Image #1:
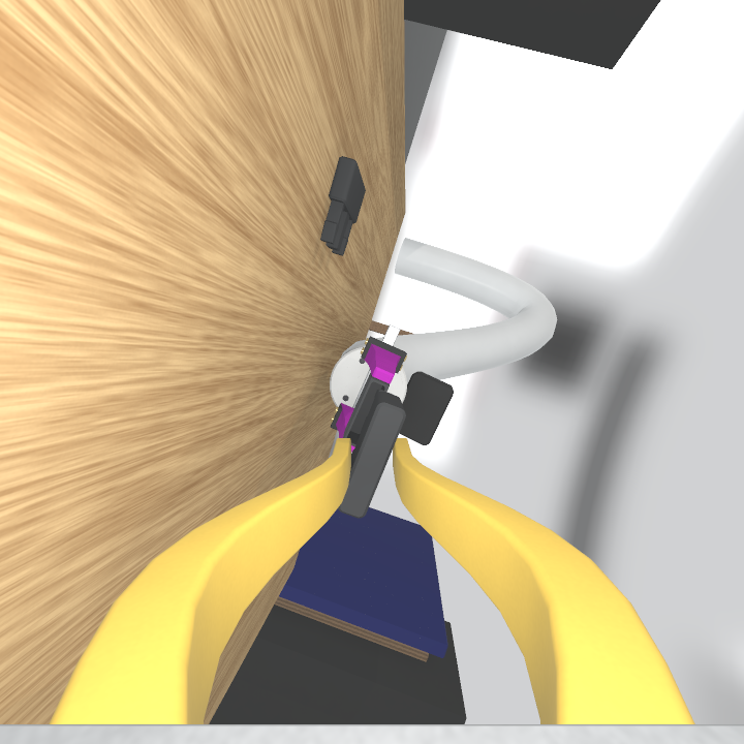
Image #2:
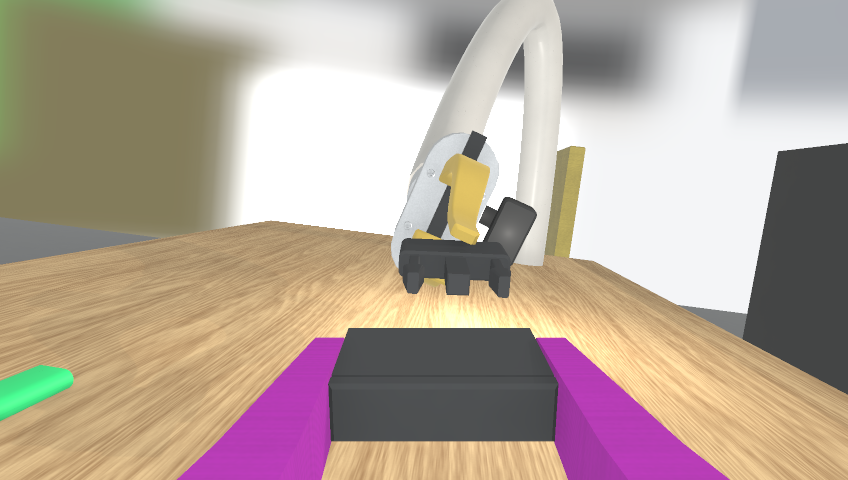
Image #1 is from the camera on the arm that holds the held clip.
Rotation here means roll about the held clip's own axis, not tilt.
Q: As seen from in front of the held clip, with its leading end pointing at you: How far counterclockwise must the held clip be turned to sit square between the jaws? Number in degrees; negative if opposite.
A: -21
